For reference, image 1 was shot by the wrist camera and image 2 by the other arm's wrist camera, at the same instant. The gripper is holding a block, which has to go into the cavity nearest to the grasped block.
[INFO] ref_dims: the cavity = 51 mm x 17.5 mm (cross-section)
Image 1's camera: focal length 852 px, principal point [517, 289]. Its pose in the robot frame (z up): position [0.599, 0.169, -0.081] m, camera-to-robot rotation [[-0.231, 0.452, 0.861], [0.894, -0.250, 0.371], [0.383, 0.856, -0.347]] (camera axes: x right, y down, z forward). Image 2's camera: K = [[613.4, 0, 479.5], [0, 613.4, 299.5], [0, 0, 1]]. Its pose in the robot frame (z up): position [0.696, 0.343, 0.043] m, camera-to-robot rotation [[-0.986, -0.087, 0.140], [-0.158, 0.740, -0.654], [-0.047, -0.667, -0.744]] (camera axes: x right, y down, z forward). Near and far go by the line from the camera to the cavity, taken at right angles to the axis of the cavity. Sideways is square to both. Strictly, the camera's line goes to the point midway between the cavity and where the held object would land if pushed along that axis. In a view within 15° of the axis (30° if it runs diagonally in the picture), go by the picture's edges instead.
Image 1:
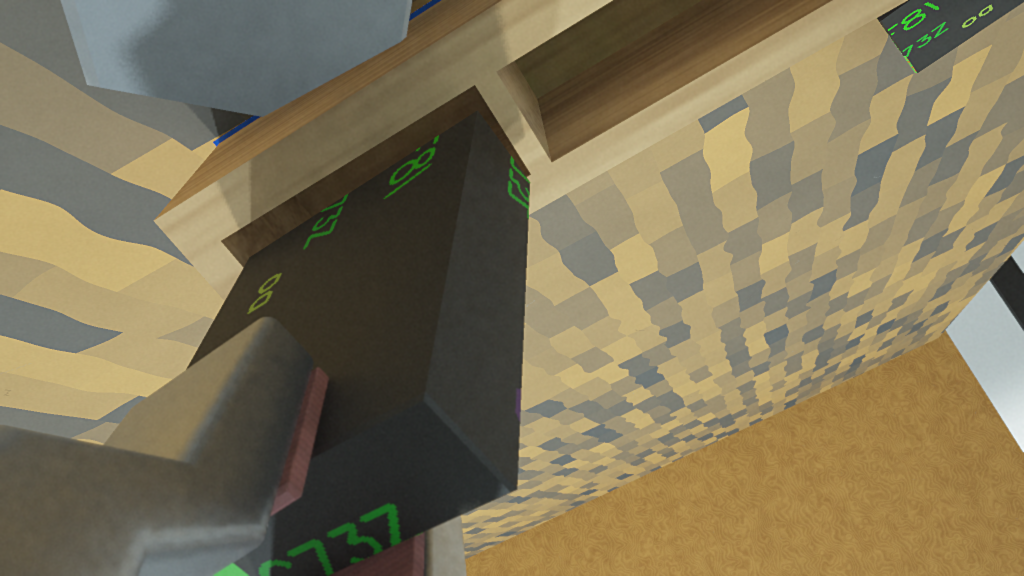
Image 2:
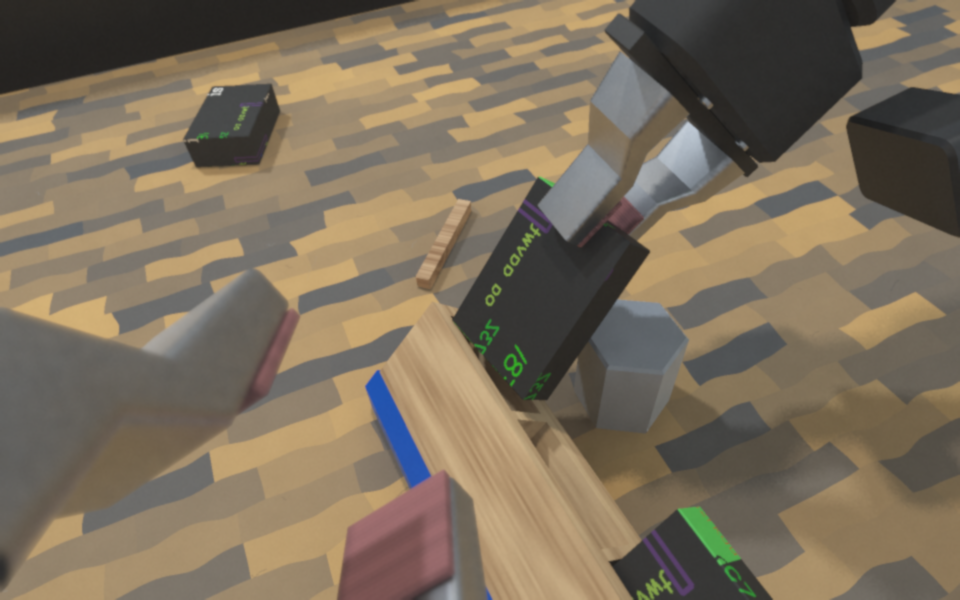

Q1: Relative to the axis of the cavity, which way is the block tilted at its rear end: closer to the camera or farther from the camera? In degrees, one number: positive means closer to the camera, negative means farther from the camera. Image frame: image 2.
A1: -2
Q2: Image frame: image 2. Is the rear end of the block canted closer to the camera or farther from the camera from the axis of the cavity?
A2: farther
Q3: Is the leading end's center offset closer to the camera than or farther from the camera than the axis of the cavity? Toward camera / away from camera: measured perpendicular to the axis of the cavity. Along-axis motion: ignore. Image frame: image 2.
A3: closer
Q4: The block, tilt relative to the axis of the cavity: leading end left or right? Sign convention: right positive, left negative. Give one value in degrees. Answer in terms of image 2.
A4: +7
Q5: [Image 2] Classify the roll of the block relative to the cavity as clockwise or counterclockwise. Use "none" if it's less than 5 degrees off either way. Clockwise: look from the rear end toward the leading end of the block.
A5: none
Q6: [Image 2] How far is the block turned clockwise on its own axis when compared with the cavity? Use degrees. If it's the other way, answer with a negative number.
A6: -3
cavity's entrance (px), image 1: [374, 208]
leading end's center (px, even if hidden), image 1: [385, 219]
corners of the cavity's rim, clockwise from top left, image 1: [220, 240], [474, 84], [531, 174], [285, 316]
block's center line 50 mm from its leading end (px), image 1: [316, 426]
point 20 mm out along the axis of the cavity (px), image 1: [359, 260]
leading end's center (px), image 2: [497, 359]
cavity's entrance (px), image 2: [493, 362]
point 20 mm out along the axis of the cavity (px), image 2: [524, 325]
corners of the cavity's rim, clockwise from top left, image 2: [450, 315], [479, 322], [541, 413], [511, 410]
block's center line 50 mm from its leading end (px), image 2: [567, 250]
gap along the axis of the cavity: 3 mm
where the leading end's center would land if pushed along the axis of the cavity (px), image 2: [492, 364]
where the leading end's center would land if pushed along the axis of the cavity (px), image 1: [387, 212]
